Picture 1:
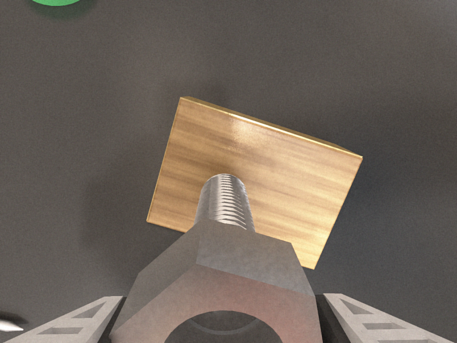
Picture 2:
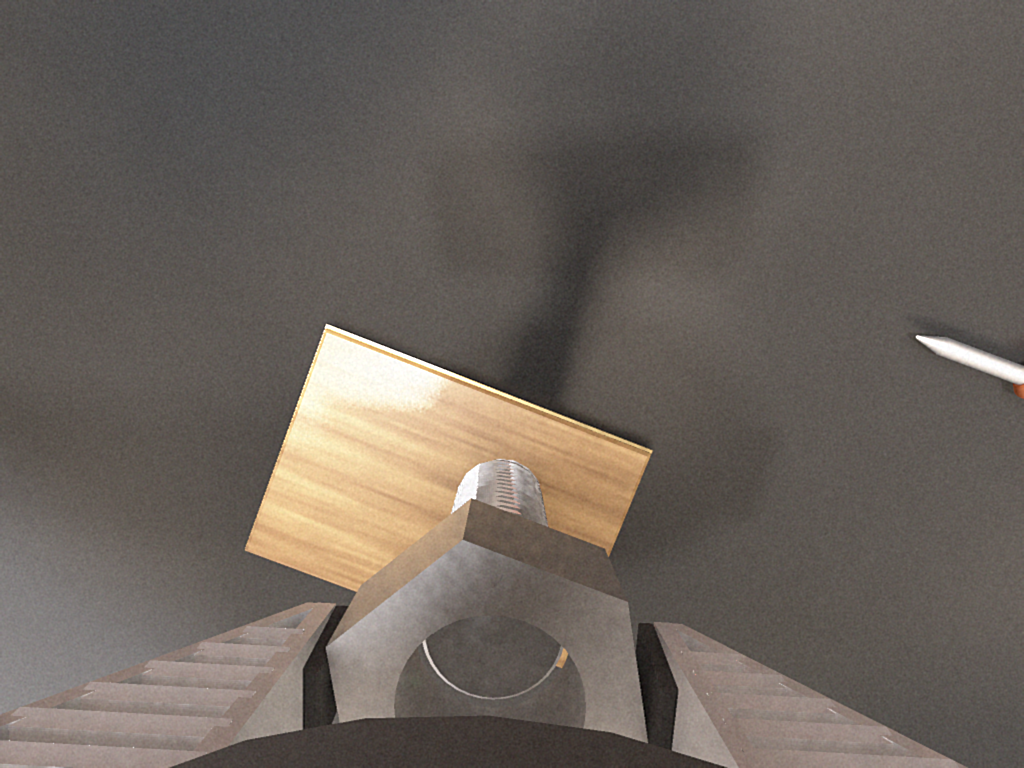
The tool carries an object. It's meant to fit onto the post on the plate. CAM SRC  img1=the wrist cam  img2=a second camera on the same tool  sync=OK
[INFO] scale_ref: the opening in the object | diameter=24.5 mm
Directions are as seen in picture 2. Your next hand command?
It's lined up and straight, so guide it straight on.
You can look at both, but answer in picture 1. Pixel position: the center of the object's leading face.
(223, 295)
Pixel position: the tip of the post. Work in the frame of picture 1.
(223, 295)
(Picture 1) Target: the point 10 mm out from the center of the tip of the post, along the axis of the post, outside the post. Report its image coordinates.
(223, 324)
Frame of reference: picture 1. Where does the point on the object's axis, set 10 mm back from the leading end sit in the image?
(223, 324)
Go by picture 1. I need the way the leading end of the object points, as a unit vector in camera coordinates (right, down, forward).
[-0.01, -0.25, 0.97]
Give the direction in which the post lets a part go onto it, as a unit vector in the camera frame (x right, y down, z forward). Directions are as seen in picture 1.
[-0.01, -0.25, 0.97]
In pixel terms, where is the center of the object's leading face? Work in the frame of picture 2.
(493, 633)
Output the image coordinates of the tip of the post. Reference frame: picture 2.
(493, 632)
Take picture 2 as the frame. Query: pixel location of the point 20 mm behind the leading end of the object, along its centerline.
(490, 706)
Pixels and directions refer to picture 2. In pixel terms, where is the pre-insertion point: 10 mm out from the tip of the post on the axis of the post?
(492, 664)
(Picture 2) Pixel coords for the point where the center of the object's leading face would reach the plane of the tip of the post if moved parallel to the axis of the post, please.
(493, 633)
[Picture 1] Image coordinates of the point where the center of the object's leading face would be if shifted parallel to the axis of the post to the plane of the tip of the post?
(223, 294)
